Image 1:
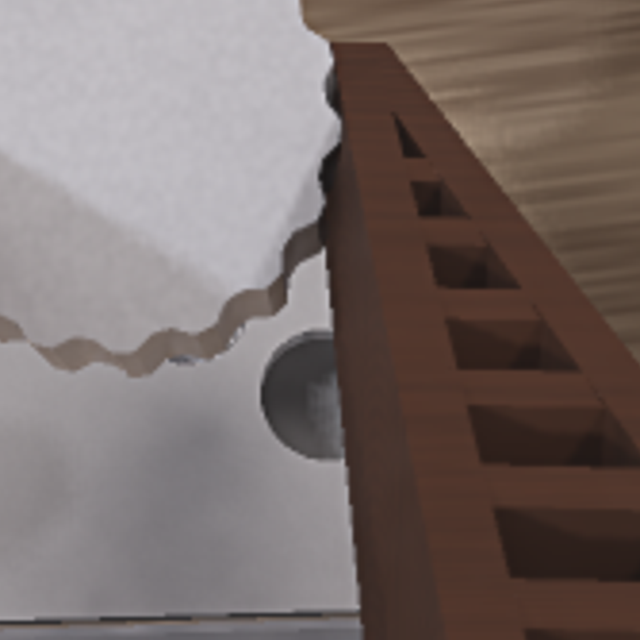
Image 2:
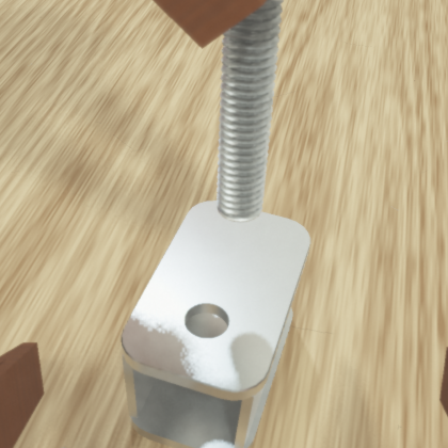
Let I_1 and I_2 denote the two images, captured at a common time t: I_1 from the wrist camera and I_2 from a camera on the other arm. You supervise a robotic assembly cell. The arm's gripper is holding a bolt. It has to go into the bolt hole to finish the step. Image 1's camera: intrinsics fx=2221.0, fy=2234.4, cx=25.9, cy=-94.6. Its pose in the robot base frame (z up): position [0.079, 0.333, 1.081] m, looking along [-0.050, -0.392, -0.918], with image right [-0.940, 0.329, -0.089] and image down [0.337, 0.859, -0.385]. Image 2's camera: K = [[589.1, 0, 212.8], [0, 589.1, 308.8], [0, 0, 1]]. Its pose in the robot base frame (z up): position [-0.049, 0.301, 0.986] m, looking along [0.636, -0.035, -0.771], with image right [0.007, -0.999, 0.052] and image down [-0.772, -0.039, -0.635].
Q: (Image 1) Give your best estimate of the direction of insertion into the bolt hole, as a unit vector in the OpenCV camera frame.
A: [0.09, 0.39, 0.92]
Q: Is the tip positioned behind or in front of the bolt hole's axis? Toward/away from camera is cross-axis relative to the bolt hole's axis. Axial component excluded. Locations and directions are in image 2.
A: behind
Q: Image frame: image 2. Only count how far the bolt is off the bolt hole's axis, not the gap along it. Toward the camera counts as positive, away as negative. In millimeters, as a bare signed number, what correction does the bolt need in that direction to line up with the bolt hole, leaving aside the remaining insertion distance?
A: 12.0
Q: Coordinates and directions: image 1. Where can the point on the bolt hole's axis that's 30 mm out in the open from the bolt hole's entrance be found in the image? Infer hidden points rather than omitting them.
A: (337, 331)
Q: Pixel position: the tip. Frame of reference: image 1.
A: (187, 299)
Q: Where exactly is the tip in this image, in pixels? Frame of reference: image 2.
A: (239, 209)
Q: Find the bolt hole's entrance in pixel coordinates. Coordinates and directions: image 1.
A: (325, 394)
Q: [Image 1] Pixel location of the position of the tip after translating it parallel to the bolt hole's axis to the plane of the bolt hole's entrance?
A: (194, 369)
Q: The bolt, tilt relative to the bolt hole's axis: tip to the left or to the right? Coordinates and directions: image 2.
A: right
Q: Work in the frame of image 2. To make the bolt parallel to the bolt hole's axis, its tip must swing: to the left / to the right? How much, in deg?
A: 2° left
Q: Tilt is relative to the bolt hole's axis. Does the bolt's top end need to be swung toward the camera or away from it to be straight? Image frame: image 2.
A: The top end needs to be swung toward the camera.
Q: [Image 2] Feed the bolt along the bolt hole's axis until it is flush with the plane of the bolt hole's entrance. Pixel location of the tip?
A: (230, 291)
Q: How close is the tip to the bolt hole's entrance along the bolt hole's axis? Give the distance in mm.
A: 32.1 mm
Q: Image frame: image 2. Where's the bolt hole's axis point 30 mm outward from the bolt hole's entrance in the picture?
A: (211, 245)
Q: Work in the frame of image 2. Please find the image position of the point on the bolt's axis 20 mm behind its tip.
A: (244, 139)
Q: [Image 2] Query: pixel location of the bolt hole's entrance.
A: (206, 320)
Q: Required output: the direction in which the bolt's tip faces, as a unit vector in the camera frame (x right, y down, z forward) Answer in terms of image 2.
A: [-0.02, 0.69, 0.72]
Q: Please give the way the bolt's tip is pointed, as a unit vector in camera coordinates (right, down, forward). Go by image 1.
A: [0.15, 0.33, 0.93]
